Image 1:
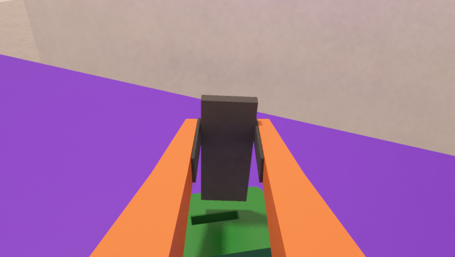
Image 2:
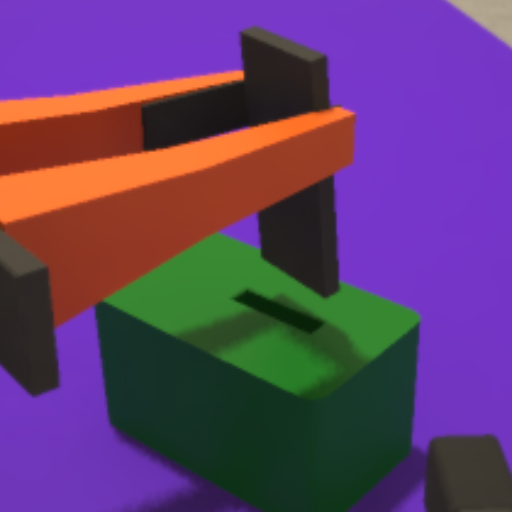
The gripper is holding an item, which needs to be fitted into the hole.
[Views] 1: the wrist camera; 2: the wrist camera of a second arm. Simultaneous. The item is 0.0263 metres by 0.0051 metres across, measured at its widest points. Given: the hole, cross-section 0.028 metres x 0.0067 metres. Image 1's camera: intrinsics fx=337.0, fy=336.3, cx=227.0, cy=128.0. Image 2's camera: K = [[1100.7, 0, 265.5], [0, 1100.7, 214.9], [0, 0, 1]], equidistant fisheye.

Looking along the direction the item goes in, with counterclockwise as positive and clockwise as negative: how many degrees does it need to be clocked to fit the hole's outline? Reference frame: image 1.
11°

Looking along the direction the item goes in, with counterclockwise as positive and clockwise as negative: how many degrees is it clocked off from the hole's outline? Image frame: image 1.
-11°

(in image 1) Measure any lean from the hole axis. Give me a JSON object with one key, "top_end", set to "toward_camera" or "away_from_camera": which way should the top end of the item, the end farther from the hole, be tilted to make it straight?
{"top_end": "away_from_camera"}

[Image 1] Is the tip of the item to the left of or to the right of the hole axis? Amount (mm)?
5 mm right

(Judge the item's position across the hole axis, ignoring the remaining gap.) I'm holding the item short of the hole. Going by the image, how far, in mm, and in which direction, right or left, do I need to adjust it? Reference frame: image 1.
5 mm, left

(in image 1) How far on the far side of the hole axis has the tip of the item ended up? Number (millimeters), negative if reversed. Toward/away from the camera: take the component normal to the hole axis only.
+4

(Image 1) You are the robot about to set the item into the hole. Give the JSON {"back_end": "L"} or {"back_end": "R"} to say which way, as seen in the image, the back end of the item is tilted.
{"back_end": "R"}

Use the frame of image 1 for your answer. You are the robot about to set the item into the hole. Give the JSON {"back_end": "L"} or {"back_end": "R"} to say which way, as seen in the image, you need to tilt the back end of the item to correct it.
{"back_end": "L"}
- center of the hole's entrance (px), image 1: x=215, y=217
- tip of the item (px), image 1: x=223, y=197
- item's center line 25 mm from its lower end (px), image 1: x=225, y=166
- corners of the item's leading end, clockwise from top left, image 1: x=201, y=193, x=245, y=195, x=246, y=201, x=200, y=200
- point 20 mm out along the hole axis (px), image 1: x=215, y=191
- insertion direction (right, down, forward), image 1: [-0.02, 0.86, 0.51]
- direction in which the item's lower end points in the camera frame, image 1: [-0.05, 0.80, 0.60]
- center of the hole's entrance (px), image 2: x=277, y=309
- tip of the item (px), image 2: x=299, y=274
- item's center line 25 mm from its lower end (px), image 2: x=293, y=196
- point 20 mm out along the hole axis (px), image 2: x=276, y=246
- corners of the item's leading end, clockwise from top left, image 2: x=261, y=258, x=275, y=251, x=339, y=291, x=325, y=299
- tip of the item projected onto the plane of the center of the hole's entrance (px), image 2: x=300, y=312
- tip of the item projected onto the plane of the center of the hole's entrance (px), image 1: x=223, y=212

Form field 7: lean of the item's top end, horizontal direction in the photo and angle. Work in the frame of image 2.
Left, 3°

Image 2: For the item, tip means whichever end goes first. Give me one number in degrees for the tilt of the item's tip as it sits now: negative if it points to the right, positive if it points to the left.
-3°
